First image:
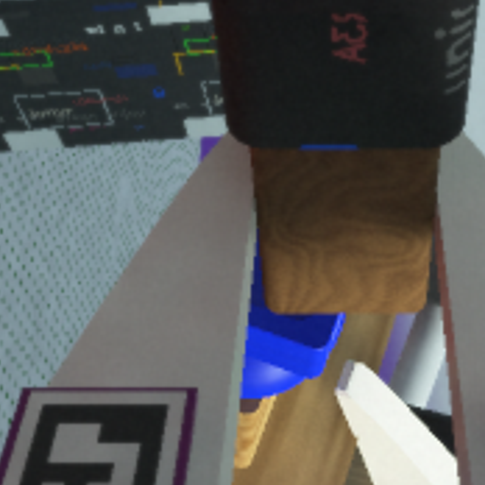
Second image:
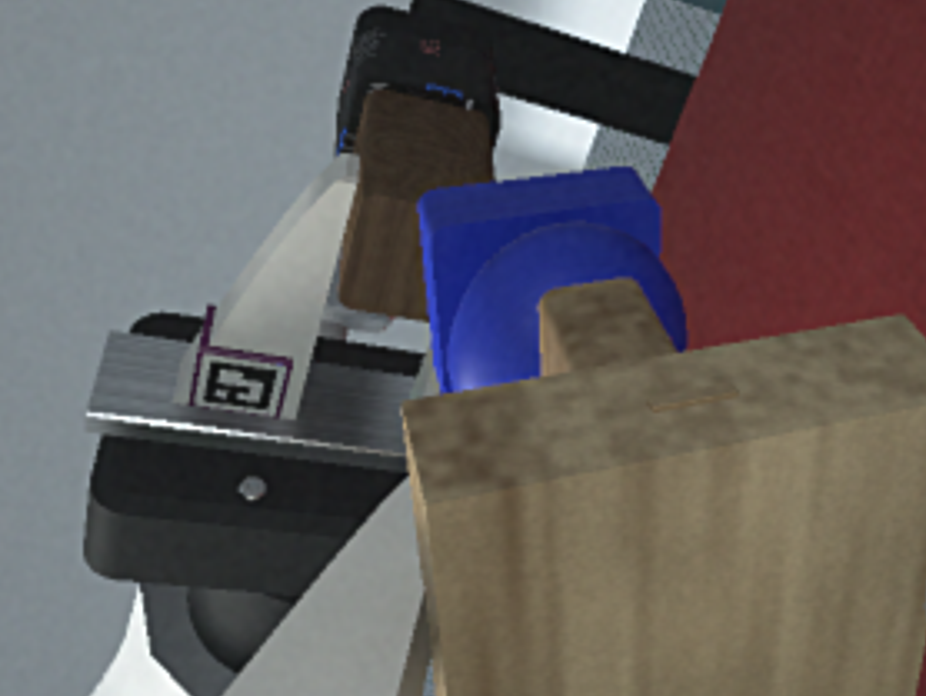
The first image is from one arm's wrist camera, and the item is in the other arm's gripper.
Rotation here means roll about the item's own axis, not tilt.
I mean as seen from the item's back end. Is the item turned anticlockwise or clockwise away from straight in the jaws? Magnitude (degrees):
clockwise, 2.3°
